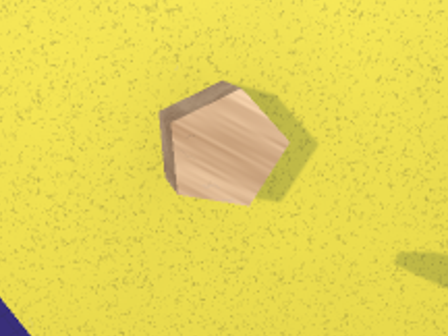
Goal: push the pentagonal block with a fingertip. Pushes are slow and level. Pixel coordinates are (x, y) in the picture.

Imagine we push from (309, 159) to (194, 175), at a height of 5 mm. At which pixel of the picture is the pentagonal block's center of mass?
(216, 144)

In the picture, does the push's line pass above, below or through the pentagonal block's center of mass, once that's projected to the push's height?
Below it

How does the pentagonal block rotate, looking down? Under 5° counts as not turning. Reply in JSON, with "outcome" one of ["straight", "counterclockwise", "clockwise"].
{"outcome": "clockwise"}
